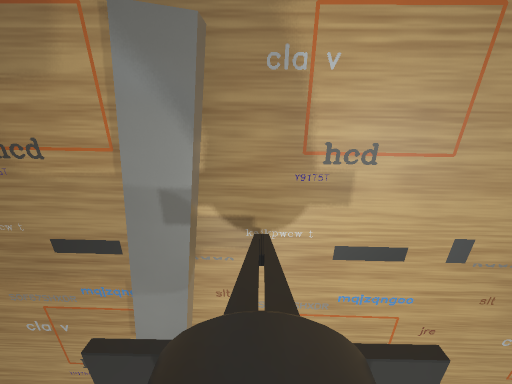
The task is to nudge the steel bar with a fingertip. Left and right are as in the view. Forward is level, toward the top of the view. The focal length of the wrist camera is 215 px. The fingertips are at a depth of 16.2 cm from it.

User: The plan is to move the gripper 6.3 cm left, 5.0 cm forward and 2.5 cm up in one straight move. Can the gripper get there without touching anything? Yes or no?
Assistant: Yes
